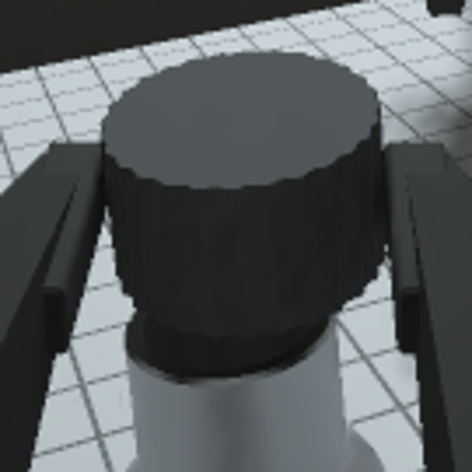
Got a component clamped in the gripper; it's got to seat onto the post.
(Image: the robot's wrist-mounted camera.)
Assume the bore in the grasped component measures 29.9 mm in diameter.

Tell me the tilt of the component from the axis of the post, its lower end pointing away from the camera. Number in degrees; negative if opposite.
6
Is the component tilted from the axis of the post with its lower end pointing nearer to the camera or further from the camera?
Further
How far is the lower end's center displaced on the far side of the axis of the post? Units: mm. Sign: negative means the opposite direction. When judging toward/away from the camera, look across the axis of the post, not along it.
0.9
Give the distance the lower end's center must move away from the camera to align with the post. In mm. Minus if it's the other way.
-0.9
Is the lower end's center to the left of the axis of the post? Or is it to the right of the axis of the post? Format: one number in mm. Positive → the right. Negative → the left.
3.9
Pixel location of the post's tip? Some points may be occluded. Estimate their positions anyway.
(229, 318)
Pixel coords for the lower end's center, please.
(252, 248)
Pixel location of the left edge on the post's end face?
(127, 332)
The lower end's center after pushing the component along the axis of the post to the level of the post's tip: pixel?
(258, 310)
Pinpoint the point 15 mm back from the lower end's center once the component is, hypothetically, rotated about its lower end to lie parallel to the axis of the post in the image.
(241, 141)
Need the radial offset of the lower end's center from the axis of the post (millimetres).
4.0 mm
